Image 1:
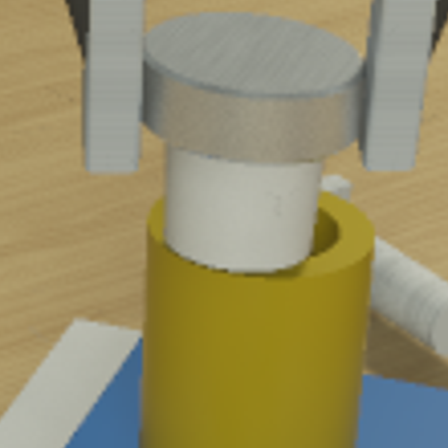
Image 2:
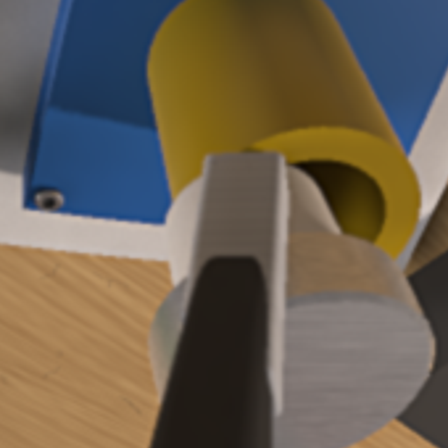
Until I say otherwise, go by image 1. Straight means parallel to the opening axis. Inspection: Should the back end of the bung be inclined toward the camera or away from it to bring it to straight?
The back end should be inclined 2° toward the camera.

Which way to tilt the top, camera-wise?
Toward the camera.

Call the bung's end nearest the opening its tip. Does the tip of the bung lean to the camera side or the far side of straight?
It leans to the camera side, by 2°.

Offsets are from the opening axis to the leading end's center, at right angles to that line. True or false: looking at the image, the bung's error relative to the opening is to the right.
False

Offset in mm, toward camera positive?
12 mm

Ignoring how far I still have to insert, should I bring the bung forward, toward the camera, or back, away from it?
I should bring it back.
